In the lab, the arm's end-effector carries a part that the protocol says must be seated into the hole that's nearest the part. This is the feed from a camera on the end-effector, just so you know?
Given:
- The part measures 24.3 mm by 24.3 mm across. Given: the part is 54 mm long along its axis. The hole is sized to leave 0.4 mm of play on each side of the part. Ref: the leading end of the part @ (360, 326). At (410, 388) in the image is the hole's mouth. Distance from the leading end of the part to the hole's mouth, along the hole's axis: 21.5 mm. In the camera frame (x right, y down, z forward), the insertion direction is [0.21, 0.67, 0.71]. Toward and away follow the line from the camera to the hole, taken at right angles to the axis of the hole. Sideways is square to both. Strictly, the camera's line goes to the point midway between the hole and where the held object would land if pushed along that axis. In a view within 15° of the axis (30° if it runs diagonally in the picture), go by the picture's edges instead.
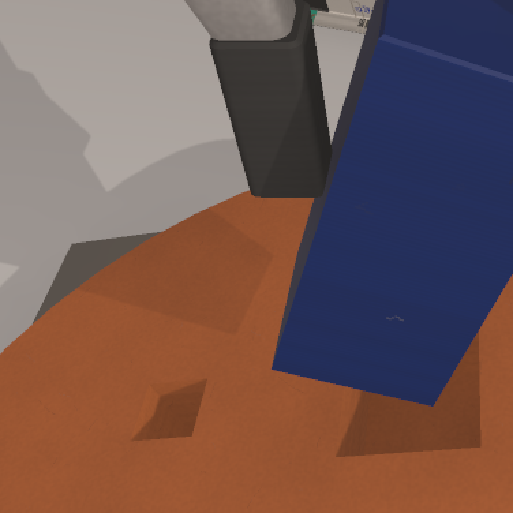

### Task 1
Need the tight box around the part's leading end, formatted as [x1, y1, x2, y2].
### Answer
[270, 254, 435, 408]
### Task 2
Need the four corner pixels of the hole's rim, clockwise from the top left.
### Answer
(350, 338), (478, 325), (480, 447), (335, 457)
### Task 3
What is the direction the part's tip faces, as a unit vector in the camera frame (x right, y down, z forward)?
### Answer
[-0.32, 0.69, 0.65]
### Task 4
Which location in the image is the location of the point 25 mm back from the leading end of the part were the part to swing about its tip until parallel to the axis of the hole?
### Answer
(310, 214)
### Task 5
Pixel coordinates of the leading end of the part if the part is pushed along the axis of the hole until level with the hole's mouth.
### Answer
(393, 399)
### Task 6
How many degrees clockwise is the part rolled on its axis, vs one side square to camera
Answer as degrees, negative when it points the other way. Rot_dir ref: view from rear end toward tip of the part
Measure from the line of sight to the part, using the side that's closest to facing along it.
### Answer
-12
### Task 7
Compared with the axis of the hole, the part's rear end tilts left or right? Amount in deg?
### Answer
30° right
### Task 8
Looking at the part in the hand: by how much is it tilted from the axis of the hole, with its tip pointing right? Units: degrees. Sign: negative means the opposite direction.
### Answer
-30
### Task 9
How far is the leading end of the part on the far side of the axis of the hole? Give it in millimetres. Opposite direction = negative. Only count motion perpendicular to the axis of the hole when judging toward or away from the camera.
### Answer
-1
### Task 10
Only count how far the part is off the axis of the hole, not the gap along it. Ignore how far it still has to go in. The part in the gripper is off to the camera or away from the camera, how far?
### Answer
To the camera, 1 mm.
